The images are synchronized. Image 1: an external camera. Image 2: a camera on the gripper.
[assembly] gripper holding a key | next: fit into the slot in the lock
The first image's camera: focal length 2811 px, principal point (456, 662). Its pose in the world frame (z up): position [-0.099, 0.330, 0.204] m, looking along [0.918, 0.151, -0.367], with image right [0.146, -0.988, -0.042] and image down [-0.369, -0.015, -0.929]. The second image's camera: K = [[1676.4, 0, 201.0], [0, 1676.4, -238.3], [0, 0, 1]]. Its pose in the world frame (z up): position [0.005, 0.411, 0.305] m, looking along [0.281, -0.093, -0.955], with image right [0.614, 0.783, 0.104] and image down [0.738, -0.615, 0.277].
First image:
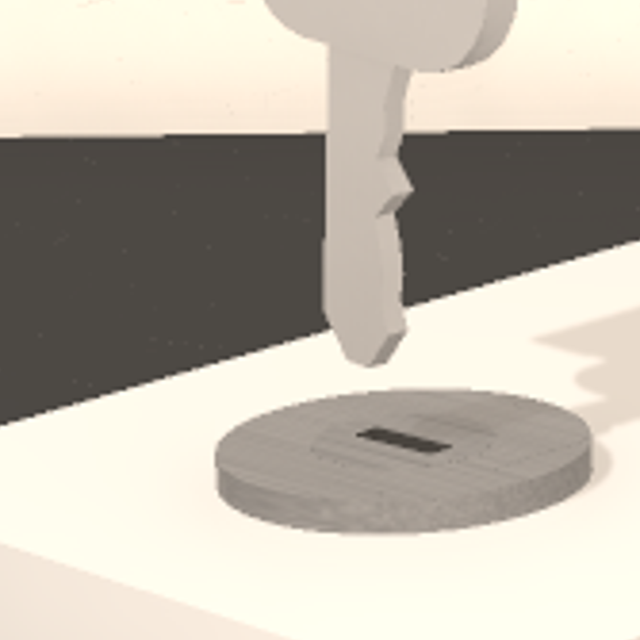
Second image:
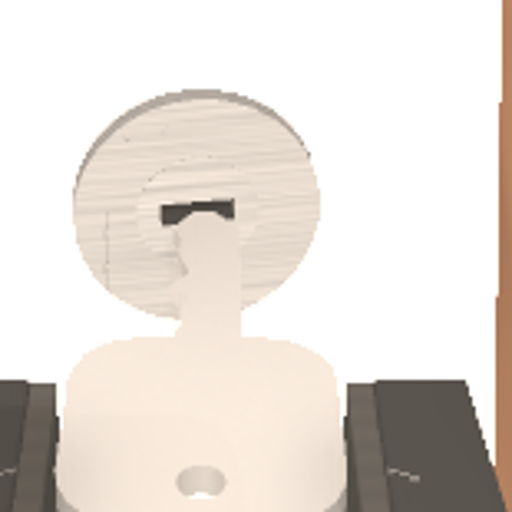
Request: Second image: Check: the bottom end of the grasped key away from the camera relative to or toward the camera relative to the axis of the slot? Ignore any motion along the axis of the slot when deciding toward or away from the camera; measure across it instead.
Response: Toward
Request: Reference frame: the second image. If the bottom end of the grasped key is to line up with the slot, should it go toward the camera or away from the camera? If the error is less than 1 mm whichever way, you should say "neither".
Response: Away
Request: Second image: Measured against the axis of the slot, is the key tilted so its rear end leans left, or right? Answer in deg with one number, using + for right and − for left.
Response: -6
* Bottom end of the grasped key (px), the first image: (367, 361)
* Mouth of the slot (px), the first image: (403, 441)
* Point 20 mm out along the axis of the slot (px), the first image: (389, 163)
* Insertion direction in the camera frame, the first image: [0.04, 0.93, 0.37]
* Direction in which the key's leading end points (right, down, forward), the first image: [-0.04, 0.90, 0.44]
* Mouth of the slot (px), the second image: (197, 212)
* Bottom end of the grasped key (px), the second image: (203, 219)
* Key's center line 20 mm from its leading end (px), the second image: (202, 337)
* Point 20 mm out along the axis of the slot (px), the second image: (218, 322)
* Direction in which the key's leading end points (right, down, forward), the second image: [0.01, -0.28, 0.96]
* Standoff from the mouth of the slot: 6.6 mm
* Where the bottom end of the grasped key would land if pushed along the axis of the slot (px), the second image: (197, 187)
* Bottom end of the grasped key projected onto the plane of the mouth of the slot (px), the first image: (372, 451)
